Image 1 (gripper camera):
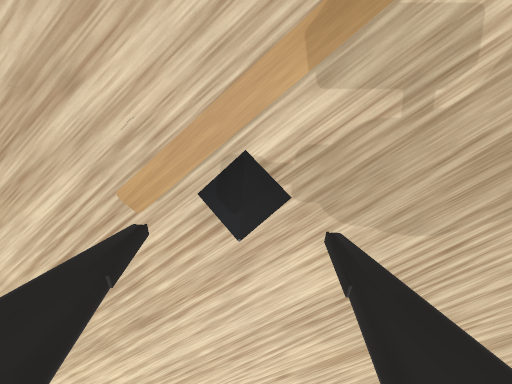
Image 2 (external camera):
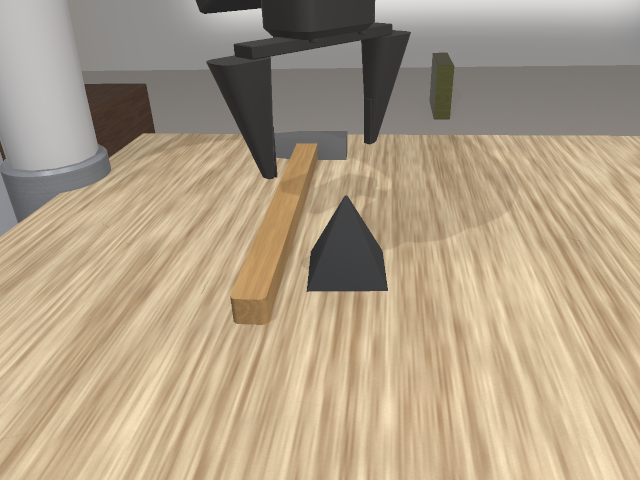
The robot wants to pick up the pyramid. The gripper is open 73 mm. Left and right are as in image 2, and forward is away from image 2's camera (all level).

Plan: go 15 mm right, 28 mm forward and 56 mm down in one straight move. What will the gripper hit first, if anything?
Nothing
